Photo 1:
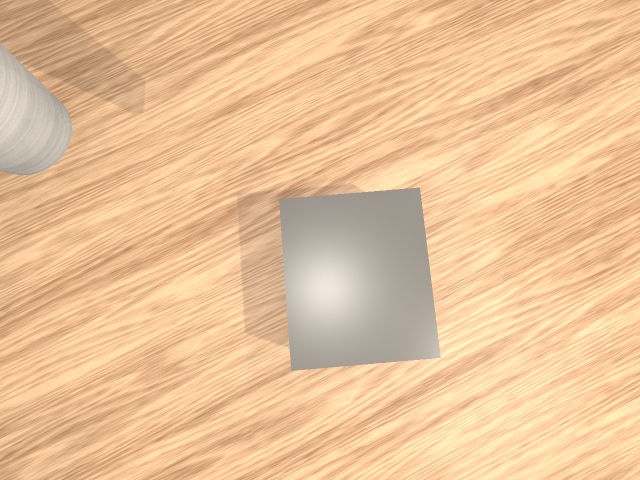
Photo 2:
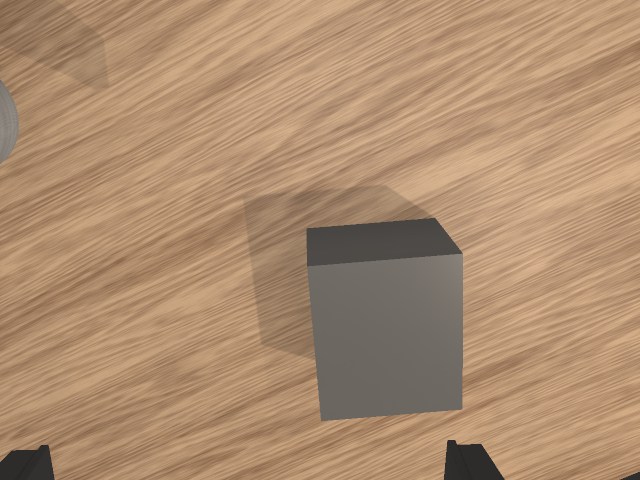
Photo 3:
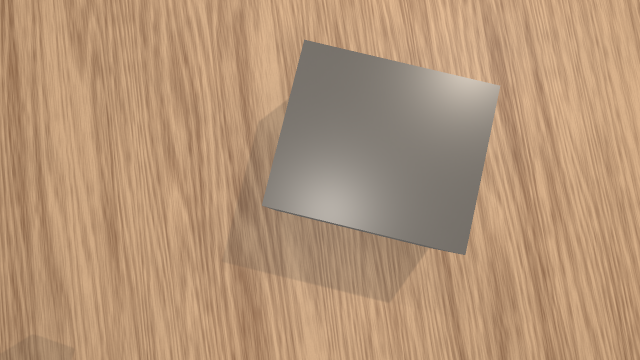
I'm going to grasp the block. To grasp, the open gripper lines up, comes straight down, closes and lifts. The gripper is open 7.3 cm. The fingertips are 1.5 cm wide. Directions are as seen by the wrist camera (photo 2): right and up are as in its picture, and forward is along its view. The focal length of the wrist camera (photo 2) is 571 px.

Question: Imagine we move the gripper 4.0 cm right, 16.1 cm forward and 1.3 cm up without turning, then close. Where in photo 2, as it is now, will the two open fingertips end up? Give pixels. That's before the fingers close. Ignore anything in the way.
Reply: (299, 306) and (453, 305)

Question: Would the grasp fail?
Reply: No.
